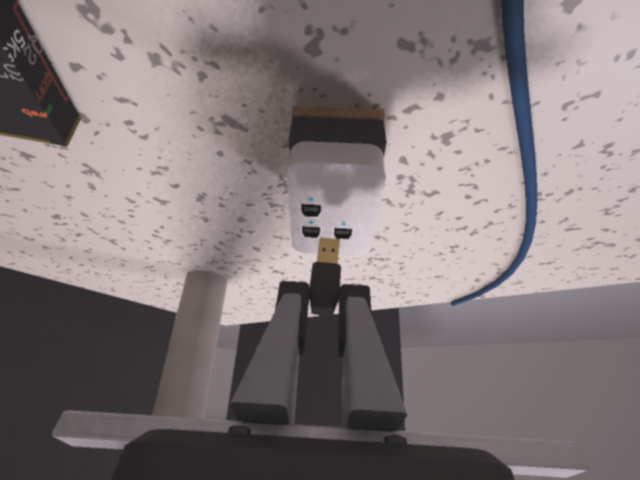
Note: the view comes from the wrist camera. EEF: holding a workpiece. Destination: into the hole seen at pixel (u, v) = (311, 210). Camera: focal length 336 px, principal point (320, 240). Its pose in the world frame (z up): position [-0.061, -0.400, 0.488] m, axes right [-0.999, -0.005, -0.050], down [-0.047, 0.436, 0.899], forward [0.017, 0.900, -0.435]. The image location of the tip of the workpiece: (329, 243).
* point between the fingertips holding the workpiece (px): (324, 293)
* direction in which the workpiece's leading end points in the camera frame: [0.10, -0.81, 0.58]
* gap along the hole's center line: 18 mm
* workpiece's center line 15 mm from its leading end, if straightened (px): (328, 274)
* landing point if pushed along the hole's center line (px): (330, 212)
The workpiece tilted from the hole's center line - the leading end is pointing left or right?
right
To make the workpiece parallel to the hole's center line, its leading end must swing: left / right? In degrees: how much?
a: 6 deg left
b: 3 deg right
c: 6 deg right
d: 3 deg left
d
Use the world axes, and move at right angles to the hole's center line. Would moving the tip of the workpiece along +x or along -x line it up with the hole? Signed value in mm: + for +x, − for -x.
9
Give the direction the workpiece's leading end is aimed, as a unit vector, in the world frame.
[-0.05, 0.17, -0.98]
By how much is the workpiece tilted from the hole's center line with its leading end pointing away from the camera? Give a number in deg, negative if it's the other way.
-5
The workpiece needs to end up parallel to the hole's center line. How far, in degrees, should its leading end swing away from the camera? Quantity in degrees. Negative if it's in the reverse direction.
5
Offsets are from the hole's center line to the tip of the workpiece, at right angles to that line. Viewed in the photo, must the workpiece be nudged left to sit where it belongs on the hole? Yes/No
Yes
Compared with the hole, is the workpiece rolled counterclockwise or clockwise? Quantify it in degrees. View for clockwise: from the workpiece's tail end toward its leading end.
0 deg
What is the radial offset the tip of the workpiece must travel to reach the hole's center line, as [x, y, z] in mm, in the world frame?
[8.5, -0.3, -0.1]
